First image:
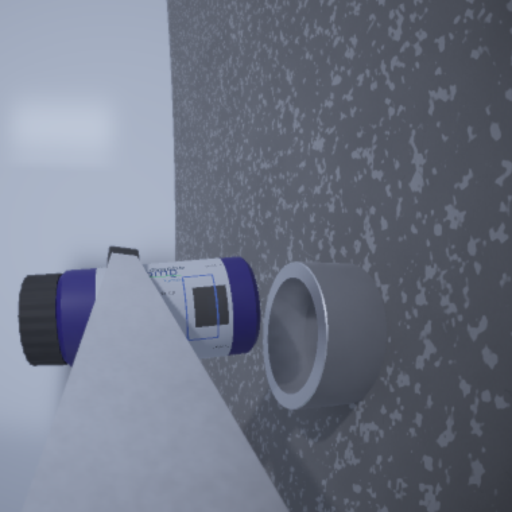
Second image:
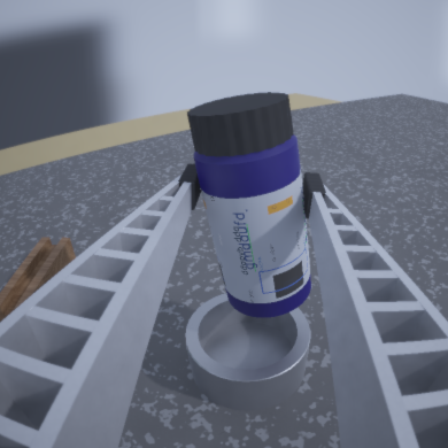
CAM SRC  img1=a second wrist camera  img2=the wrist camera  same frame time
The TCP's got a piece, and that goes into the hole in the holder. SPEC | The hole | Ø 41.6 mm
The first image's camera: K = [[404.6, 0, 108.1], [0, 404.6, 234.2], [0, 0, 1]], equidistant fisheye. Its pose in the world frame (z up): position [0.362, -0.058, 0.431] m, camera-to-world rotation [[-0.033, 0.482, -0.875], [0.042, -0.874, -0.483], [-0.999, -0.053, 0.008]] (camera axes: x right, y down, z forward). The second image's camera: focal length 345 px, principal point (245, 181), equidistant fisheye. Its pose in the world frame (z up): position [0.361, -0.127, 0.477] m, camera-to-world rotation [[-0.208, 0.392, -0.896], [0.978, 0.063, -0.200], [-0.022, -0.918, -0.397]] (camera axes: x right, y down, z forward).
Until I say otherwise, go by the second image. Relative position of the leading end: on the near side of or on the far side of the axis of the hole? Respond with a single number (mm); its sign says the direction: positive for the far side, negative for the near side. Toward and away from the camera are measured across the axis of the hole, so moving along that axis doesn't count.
6.7

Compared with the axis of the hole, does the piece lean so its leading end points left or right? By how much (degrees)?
8° right

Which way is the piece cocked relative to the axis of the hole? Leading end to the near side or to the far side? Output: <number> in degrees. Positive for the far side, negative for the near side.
0

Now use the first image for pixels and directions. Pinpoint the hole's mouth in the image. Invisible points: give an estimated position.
(289, 335)

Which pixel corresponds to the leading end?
(247, 304)

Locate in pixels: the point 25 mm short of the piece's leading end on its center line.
(176, 311)

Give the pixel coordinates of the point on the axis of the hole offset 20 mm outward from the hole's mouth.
(237, 336)

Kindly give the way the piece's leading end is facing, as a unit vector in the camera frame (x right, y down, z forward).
[1.00, -0.08, -0.06]

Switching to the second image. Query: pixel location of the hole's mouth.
(247, 330)

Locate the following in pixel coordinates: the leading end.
(269, 291)

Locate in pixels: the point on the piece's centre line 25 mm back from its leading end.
(261, 240)

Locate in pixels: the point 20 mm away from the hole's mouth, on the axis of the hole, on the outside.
(246, 295)

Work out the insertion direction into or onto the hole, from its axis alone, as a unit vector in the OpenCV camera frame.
[0.02, 0.92, 0.40]

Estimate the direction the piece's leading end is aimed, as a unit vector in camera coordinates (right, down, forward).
[0.16, 0.91, 0.38]

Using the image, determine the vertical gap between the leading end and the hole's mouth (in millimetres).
16.1

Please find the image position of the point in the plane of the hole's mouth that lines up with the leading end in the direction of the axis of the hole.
(268, 318)

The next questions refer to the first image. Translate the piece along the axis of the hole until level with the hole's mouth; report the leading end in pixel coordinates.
(288, 304)

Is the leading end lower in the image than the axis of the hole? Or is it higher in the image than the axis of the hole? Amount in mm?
11.1 mm higher

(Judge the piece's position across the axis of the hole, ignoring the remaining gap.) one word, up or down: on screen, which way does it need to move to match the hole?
down
